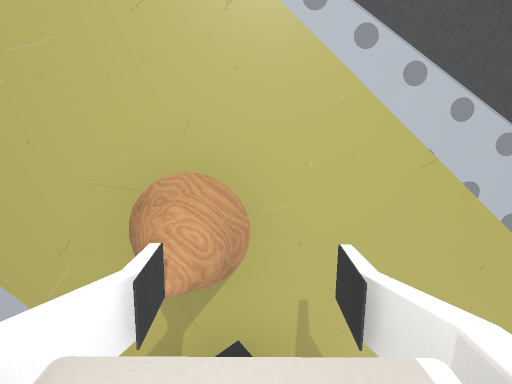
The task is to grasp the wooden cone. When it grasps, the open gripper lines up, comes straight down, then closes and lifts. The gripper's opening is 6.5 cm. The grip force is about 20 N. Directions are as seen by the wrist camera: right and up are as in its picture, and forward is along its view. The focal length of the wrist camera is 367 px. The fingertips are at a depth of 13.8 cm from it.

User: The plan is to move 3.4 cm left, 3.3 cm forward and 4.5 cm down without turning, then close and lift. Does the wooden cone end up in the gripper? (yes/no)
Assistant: no

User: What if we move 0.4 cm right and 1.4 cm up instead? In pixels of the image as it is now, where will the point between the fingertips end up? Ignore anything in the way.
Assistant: (262, 232)

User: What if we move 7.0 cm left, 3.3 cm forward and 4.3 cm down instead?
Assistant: (100, 347)

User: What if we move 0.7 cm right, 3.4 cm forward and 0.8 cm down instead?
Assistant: (267, 271)
